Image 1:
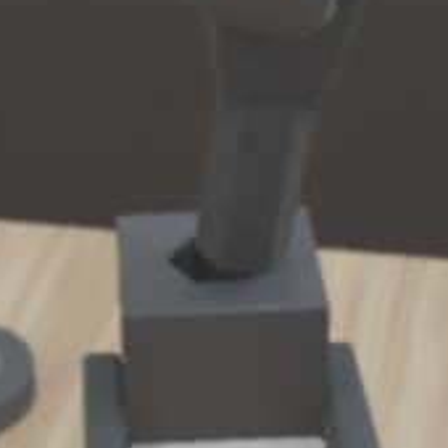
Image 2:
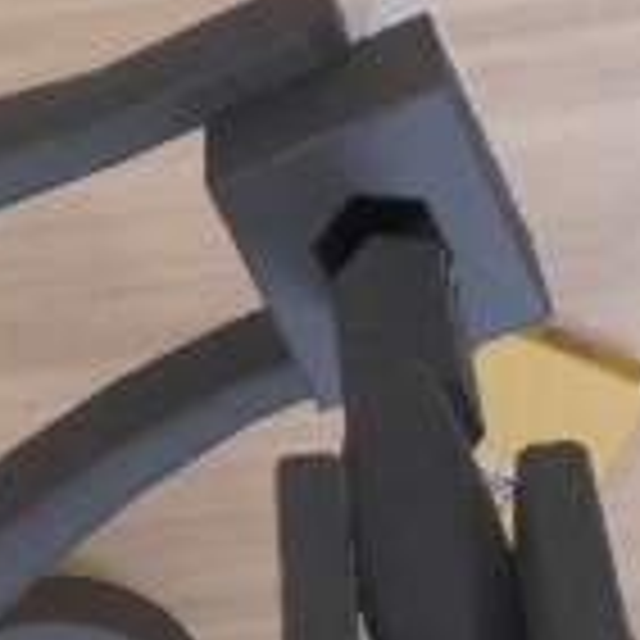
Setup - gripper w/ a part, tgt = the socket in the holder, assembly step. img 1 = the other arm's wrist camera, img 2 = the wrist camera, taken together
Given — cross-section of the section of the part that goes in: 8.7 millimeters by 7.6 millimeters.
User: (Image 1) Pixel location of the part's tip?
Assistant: [241, 249]
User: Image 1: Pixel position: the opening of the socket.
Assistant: [217, 257]
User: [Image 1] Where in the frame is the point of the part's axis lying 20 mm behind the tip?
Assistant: [272, 56]
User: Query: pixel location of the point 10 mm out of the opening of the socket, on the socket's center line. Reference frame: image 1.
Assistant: [217, 162]
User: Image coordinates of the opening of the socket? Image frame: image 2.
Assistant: [381, 253]
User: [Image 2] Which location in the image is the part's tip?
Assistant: [395, 285]
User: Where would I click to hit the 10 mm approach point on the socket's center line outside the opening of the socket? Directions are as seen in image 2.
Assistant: [392, 317]
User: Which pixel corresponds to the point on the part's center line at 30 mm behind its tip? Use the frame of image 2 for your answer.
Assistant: [434, 562]
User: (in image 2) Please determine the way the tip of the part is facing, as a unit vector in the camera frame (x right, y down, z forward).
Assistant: [0.02, -0.54, 0.84]
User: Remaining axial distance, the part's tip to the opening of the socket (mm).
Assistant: 0.7 mm
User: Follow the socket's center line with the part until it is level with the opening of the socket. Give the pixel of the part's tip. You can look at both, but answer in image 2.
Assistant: [394, 280]
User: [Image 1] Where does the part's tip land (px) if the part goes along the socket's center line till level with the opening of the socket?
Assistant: [241, 255]
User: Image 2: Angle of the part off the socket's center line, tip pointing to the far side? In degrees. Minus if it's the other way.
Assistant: -8
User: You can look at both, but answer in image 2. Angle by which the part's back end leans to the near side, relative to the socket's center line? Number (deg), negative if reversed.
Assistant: -8
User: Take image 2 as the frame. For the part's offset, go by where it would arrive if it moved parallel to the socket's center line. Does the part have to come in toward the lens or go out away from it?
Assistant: in
